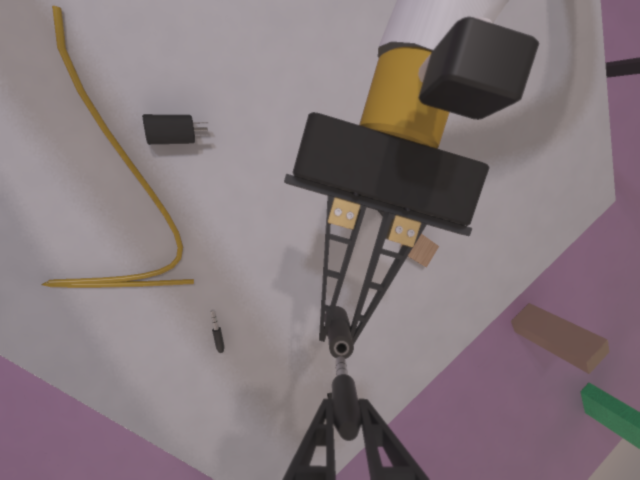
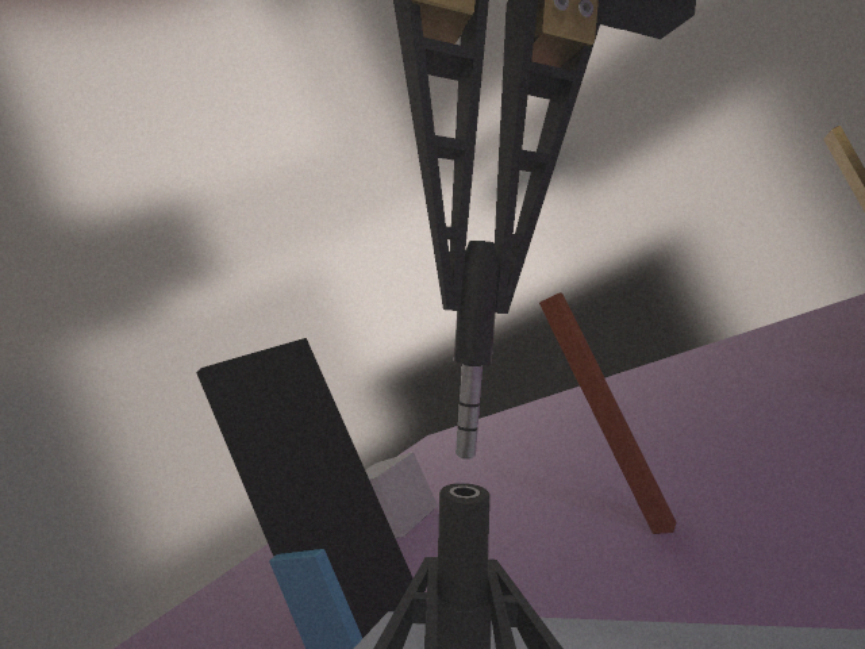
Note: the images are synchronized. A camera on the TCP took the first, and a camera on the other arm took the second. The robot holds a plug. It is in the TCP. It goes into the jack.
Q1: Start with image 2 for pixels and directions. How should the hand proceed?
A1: Swing the plug's back end 3 deg left and 3 deg away from the camera, pivoting on its tip. Move the plug 3.9 mm towards the camera. Then push it straight in.
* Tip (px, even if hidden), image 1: (340, 361)
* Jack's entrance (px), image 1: (341, 348)
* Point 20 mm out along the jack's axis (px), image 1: (344, 363)
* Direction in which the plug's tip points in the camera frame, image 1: [0.02, -0.04, 1.00]
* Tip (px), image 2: (465, 456)
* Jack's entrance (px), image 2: (464, 491)
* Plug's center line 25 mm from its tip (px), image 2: (471, 377)
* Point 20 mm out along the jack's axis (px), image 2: (466, 426)
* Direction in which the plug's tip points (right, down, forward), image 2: [-0.07, 1.00, 0.06]
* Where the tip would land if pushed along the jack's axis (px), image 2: (464, 487)
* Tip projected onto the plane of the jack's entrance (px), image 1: (339, 353)
